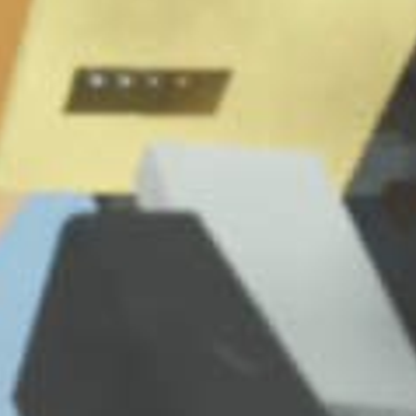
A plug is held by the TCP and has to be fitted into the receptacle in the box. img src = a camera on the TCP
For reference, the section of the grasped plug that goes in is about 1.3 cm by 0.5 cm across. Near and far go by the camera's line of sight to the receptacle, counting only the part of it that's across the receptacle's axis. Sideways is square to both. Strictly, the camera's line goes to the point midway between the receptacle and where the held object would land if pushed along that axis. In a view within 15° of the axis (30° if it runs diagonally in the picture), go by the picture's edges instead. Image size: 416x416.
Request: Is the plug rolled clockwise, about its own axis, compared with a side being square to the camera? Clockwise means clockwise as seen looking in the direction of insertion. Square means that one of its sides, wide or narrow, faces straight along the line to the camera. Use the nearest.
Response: Yes

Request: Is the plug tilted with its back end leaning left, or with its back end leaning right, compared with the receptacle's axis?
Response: Left

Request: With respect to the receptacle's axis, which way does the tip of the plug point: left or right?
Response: Right

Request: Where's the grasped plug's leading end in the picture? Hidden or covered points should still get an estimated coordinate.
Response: [220, 162]

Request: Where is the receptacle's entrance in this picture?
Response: [146, 92]

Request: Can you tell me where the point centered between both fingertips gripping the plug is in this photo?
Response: [265, 306]

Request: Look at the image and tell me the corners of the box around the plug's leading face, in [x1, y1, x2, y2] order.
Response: [130, 135, 315, 188]

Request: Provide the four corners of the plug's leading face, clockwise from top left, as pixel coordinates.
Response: [147, 135], [315, 148], [293, 188], [130, 175]

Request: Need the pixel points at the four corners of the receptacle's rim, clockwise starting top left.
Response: [75, 66], [234, 68], [215, 117], [60, 115]

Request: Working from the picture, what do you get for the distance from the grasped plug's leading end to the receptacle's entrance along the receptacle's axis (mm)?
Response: 9.7 mm

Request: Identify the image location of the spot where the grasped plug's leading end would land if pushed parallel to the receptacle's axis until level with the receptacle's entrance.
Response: [175, 84]

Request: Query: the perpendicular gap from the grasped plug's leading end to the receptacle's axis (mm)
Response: 2.5 mm
